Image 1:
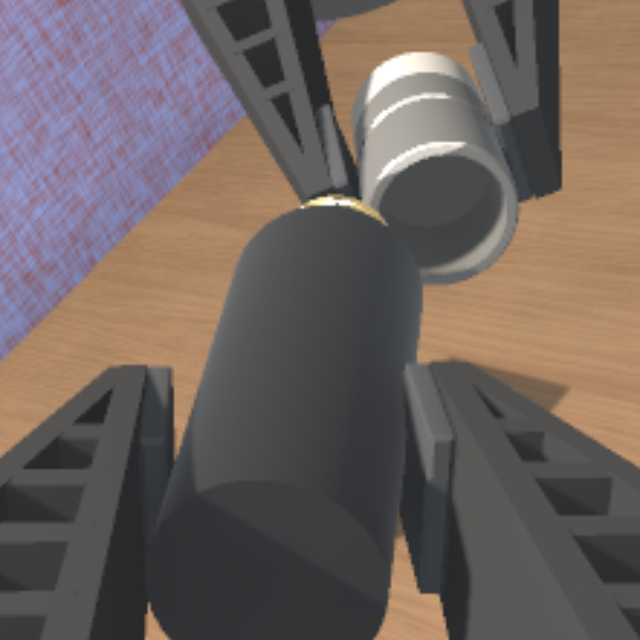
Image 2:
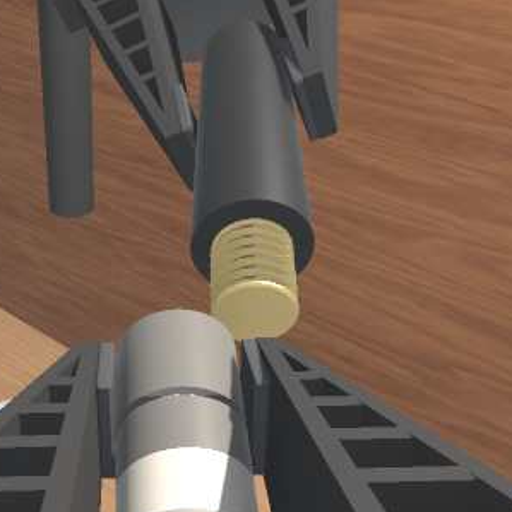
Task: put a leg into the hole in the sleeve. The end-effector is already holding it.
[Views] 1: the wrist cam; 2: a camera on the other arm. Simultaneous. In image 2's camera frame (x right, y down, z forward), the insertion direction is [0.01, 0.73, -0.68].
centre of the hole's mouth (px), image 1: (441, 216)
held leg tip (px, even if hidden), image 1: (336, 251)
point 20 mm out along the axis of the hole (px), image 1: (458, 281)
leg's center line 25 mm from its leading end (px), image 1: (320, 323)
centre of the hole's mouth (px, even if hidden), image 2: (175, 353)
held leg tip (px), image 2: (254, 315)
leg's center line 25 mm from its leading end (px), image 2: (250, 220)
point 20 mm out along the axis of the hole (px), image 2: (171, 281)
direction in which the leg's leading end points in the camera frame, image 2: [-0.05, 0.81, -0.59]
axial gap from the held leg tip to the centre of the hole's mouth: 5.8 mm
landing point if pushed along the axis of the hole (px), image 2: (258, 337)
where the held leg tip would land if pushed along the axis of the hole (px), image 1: (334, 233)
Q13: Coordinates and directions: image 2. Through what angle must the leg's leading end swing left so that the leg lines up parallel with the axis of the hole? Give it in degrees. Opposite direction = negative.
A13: -5
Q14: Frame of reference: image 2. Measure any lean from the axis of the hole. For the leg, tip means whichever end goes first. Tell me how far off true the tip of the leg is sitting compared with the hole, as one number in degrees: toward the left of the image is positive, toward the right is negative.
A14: 5°
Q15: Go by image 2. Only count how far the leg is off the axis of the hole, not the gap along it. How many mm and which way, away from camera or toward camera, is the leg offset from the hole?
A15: 1.3 mm toward the camera.
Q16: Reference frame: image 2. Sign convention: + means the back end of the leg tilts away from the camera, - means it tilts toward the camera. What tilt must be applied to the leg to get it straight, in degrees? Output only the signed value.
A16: +6
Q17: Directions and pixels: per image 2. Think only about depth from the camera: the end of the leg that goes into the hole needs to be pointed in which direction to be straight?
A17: Toward the camera
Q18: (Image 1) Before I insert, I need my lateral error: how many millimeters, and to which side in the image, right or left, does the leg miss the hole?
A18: 14.5 mm, left
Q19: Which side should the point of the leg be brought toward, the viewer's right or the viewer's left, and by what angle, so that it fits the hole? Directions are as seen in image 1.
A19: The viewer's left, 5°
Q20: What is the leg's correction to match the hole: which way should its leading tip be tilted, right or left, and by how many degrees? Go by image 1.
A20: Left, 5 degrees
